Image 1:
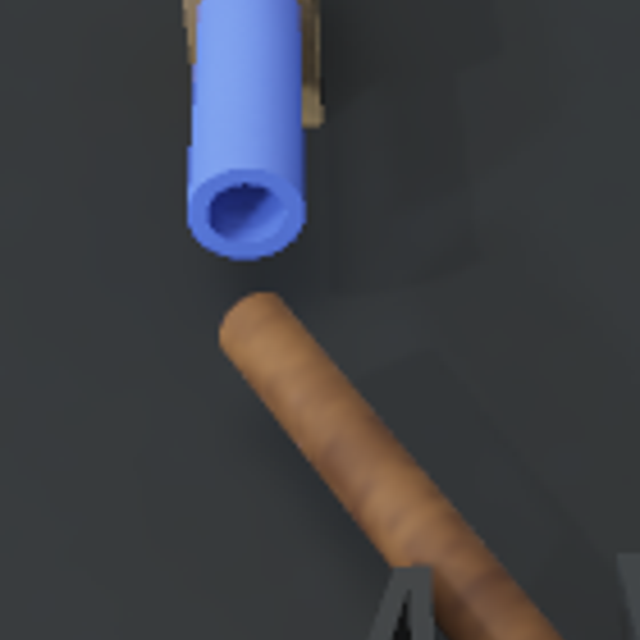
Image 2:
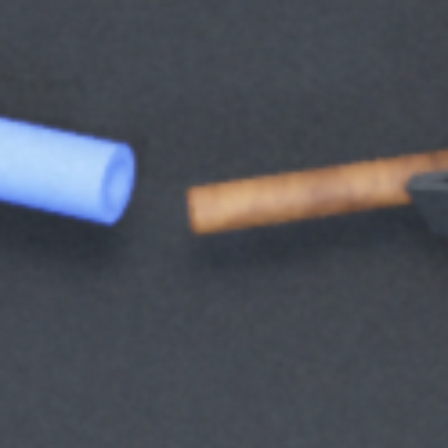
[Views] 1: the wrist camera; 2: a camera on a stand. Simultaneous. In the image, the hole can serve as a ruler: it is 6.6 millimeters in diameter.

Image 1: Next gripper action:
Tilt the grasped peg's rear end 32.0° left, pivoting on its leading end. Move the grasped peg 2.3 mm to the near side. Then push it straight in.
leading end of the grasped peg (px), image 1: (247, 318)
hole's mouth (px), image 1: (246, 213)
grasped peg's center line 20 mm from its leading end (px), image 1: (389, 495)
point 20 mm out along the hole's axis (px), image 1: (243, 398)
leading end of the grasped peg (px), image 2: (188, 212)
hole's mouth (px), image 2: (116, 184)
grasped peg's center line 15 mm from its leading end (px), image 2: (307, 194)
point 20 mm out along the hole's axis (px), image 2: (263, 216)
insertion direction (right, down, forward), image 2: [-0.93, -0.19, 0.33]
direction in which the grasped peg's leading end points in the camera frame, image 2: [-0.98, 0.14, -0.11]
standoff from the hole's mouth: 9.6 mm
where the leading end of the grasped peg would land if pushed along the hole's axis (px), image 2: (119, 196)
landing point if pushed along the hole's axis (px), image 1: (248, 234)
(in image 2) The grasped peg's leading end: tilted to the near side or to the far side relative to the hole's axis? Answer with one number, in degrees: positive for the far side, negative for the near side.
-24.8
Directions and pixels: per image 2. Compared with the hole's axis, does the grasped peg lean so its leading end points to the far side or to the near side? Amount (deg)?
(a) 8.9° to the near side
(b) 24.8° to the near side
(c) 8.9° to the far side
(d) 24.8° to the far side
b
